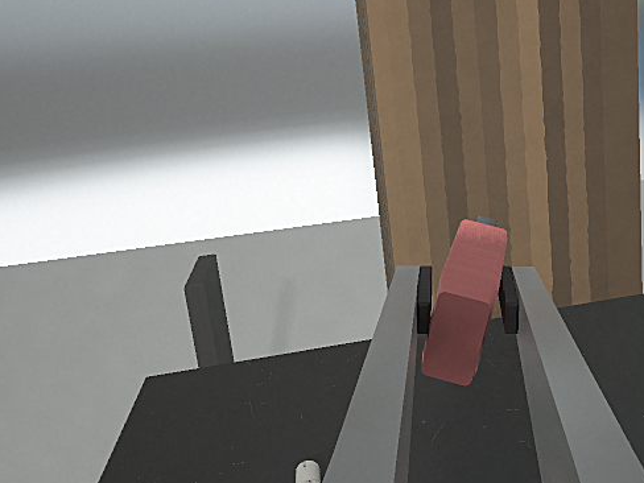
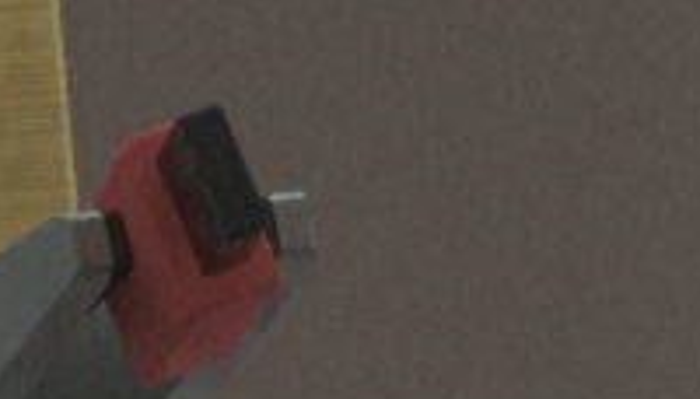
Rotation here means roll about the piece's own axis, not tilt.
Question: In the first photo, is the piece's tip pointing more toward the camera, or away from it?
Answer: away

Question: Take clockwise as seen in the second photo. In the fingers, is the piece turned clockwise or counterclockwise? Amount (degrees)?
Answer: 12 degrees counterclockwise

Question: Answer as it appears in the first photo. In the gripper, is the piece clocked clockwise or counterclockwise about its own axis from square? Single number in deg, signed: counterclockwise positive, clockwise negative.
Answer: -12

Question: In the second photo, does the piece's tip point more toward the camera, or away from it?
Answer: toward
